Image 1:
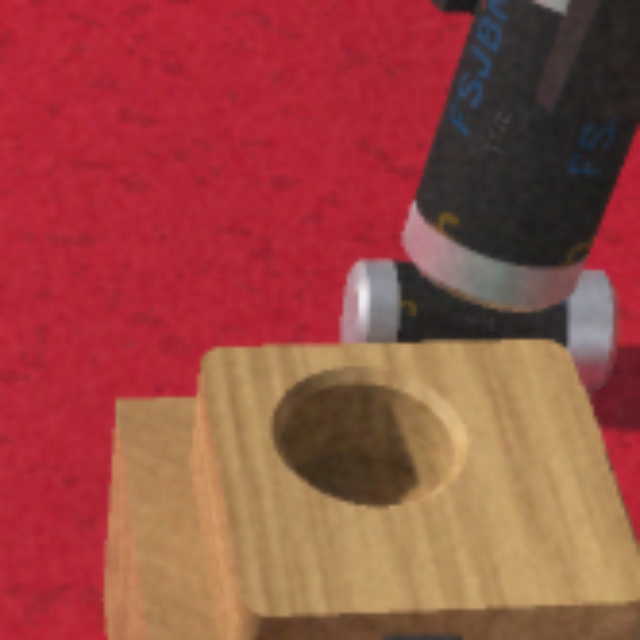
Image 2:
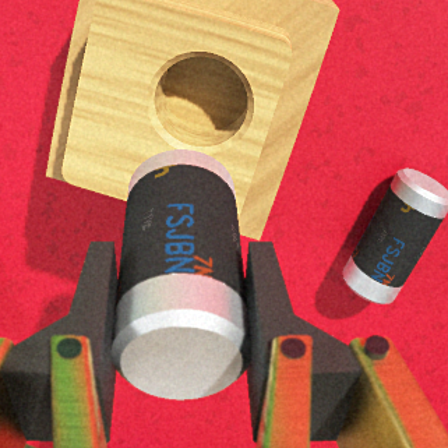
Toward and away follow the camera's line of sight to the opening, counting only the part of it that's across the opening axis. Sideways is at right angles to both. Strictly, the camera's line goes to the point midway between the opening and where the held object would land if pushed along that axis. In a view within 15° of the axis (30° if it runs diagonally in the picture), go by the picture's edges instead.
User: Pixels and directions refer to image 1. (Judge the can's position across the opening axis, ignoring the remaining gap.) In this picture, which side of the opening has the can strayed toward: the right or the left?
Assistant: It has strayed toward the right.
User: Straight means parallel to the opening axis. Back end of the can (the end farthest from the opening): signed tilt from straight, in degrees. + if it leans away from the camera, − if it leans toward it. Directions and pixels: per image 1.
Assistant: 14°
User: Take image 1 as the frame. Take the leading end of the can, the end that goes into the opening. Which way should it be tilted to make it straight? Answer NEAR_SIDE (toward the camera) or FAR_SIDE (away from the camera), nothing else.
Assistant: FAR_SIDE
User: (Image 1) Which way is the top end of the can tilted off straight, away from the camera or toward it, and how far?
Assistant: Away from the camera, 14 degrees
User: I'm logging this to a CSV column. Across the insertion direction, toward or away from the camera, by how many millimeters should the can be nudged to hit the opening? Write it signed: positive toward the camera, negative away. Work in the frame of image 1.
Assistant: 7.4
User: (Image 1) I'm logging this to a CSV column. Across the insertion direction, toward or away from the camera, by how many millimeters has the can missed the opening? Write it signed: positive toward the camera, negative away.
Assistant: -7.4
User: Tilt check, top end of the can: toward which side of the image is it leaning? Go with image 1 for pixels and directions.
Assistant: Right
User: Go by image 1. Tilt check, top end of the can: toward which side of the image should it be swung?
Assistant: Left
